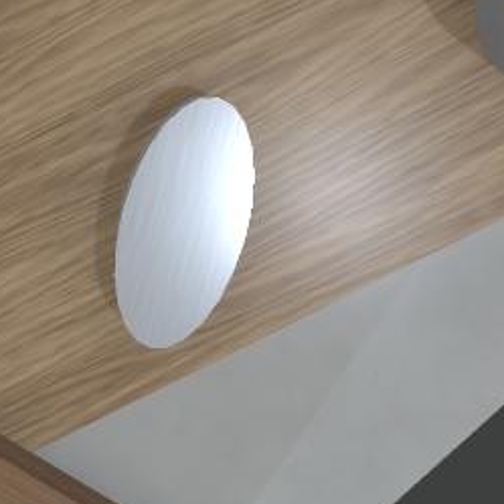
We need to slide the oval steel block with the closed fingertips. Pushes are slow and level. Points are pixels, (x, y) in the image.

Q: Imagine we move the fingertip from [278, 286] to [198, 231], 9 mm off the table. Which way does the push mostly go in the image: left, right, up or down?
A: left

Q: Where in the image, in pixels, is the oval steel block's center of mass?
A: [180, 221]

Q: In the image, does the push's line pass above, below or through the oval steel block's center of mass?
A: Through it

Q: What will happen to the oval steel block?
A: It slides along with almost no turn.
